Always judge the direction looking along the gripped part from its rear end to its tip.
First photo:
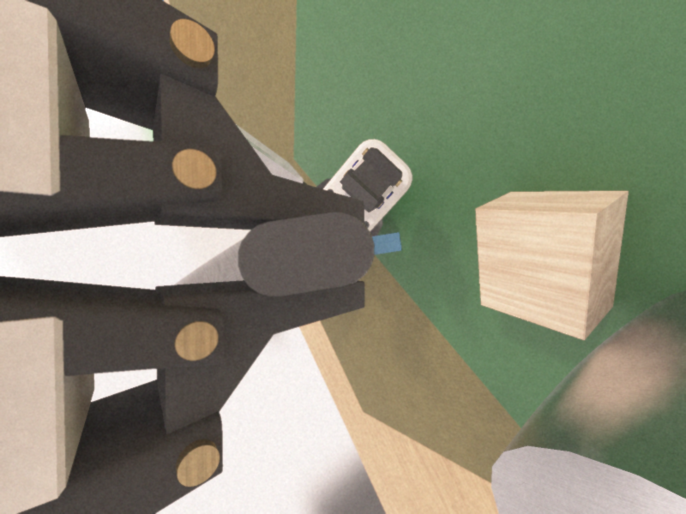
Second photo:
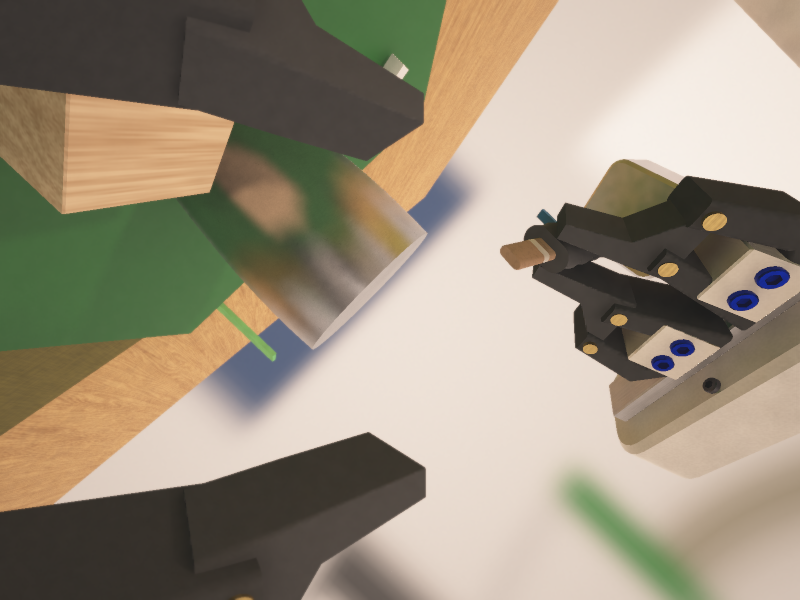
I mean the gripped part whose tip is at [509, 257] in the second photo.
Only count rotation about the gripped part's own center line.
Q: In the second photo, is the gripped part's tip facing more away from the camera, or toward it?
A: Toward

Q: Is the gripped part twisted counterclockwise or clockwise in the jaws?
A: Counterclockwise

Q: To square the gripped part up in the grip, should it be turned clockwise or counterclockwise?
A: Clockwise
